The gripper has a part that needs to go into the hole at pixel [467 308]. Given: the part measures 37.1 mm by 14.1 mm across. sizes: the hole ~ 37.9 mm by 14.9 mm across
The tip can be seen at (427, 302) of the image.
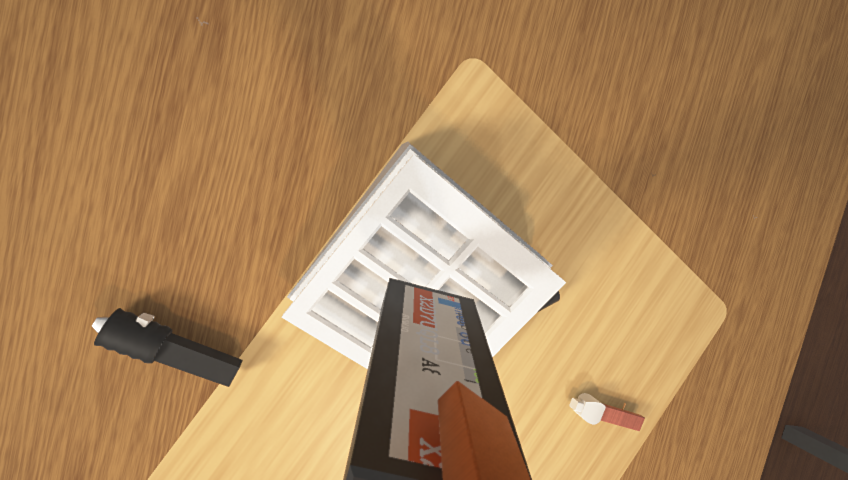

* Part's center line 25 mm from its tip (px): (428, 330)
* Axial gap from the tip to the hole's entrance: 2.9 cm
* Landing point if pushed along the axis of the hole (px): (420, 274)

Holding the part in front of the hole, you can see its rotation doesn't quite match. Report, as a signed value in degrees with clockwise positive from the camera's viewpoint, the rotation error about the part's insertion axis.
-24.3 degrees

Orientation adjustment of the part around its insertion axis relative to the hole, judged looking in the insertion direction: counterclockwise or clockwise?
clockwise

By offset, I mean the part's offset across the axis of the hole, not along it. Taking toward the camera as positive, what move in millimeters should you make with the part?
-28 mm

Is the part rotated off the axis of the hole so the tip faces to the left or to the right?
Right

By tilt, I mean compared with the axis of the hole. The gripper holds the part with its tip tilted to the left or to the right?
The tip is tilted to the right.

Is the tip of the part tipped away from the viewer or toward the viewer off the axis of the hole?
Away

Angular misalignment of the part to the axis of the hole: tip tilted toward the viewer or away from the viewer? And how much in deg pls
5.9 deg away

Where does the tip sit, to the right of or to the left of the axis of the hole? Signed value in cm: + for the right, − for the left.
-1.7

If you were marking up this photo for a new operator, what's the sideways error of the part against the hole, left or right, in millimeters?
Left, 17 mm
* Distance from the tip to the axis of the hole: 3.2 cm
